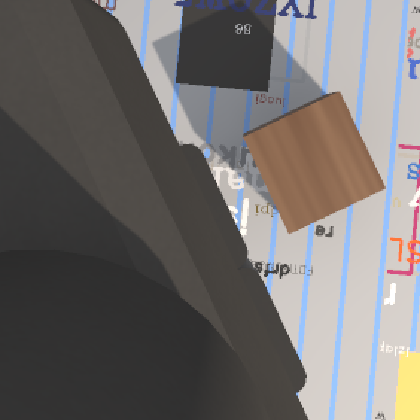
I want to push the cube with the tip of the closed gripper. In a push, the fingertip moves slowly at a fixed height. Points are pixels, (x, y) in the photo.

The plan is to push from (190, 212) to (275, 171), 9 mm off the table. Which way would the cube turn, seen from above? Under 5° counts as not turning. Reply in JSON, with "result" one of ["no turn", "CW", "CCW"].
{"result": "no turn"}

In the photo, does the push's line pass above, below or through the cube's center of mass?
Through it

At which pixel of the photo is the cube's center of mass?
(309, 158)

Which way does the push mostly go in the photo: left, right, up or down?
right
